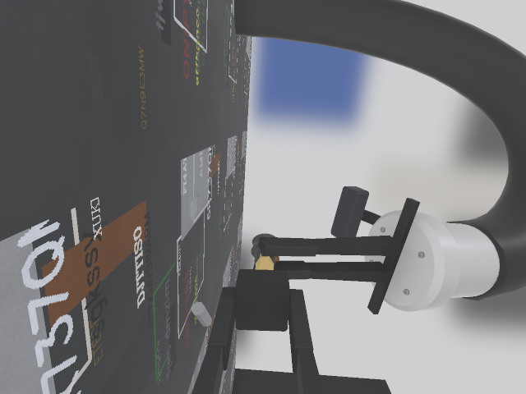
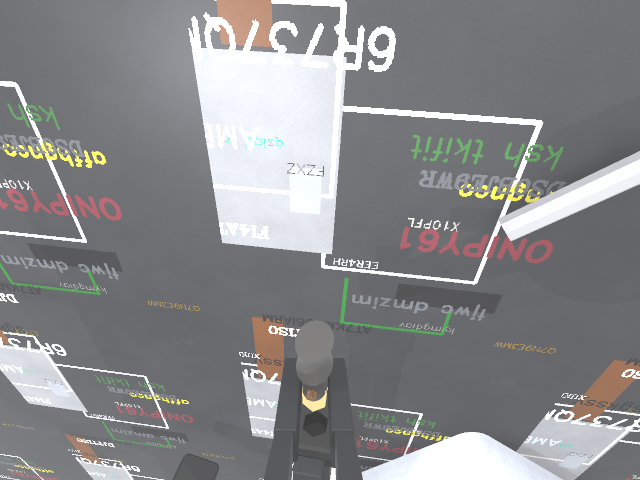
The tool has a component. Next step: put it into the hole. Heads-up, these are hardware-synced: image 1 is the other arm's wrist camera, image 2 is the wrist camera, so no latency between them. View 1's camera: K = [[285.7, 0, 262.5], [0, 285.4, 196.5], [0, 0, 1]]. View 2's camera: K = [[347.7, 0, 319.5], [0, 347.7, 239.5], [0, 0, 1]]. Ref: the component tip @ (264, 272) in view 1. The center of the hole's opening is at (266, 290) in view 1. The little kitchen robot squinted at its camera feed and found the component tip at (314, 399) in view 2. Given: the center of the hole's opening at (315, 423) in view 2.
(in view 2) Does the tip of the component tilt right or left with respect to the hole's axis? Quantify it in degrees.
0 degrees
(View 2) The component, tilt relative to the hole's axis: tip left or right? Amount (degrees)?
0 degrees
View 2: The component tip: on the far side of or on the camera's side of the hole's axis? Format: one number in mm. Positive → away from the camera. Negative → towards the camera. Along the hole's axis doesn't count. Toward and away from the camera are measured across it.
1.5
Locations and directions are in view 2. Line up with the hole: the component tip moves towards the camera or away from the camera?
Towards
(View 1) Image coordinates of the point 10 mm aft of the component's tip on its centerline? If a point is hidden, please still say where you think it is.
(264, 264)
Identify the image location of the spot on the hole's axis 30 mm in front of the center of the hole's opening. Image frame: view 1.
(266, 264)
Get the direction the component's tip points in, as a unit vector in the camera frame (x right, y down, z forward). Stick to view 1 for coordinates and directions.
[-0.02, 0.30, -0.95]
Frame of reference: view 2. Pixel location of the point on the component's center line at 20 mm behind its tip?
(314, 374)
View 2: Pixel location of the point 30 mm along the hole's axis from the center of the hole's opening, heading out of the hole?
(315, 389)
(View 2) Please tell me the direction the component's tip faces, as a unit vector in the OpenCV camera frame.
[0.00, 0.82, 0.58]
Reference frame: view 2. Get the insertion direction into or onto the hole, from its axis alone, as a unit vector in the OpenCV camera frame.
[0.00, 0.81, 0.58]
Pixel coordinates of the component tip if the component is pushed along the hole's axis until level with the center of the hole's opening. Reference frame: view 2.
(315, 420)
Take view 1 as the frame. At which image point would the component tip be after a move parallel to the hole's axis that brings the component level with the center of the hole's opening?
(263, 290)
